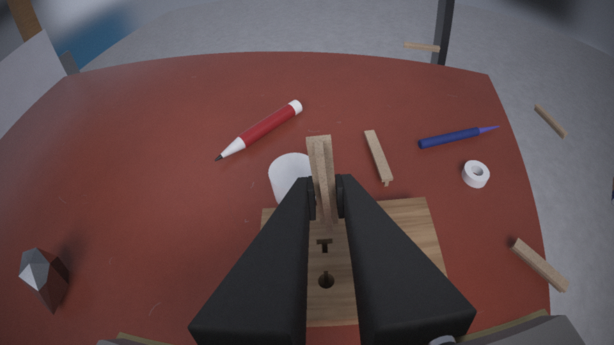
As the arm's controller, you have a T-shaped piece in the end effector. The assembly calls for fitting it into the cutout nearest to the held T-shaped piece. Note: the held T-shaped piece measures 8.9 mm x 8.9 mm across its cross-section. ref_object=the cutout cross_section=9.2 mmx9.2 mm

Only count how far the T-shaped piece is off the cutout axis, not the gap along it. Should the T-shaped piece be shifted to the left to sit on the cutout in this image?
Yes

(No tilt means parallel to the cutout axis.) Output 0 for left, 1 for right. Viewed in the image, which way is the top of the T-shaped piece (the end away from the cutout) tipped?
0

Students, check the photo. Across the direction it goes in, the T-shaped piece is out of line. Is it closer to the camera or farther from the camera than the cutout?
Closer

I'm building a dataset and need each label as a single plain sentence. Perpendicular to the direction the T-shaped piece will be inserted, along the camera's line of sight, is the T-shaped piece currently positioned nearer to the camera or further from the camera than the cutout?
It is positioned nearer to the camera.
